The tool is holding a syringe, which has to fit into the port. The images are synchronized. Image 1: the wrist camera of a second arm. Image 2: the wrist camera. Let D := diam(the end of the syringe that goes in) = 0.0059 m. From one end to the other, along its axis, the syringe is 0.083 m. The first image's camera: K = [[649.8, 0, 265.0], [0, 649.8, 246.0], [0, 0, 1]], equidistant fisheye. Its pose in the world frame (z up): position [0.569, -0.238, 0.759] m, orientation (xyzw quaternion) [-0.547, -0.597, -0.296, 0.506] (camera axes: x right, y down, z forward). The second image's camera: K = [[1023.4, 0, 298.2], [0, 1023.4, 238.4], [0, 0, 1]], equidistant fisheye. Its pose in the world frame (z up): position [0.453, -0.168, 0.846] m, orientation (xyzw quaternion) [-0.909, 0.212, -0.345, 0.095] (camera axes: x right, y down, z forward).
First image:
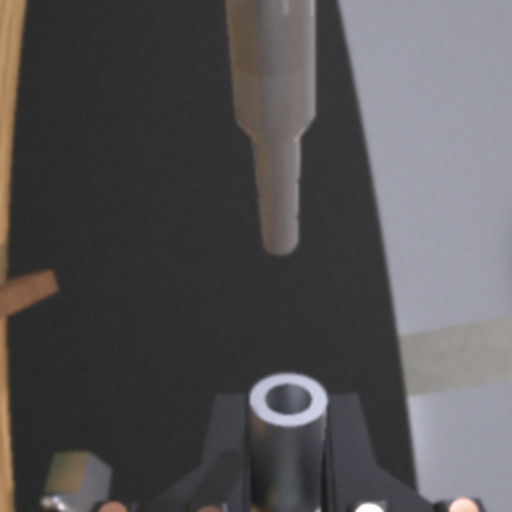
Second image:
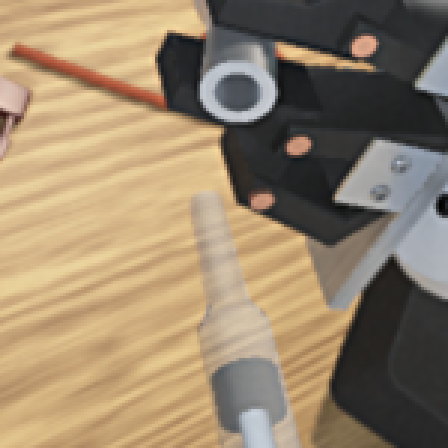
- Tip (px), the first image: (279, 243)
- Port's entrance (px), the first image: (288, 398)
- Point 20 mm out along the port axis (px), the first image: (291, 295)
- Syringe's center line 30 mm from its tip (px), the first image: (272, 52)
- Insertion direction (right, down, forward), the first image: [0.00, 0.88, 0.48]
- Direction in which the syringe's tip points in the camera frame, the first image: [0.04, 0.72, 0.69]
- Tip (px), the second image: (205, 201)
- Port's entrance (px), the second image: (237, 92)
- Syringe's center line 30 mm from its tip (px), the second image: (245, 382)
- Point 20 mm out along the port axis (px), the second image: (232, 170)
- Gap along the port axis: 26.8 mm
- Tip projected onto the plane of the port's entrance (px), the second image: (215, 92)
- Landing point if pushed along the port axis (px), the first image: (277, 385)
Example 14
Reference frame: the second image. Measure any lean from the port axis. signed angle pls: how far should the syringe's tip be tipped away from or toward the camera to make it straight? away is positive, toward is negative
+8°
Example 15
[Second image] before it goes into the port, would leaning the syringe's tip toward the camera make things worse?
yes
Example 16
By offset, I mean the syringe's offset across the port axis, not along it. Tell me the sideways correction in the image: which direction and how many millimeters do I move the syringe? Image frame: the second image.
Right, 3.6 mm
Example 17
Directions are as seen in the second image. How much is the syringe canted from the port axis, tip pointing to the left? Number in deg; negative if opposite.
13
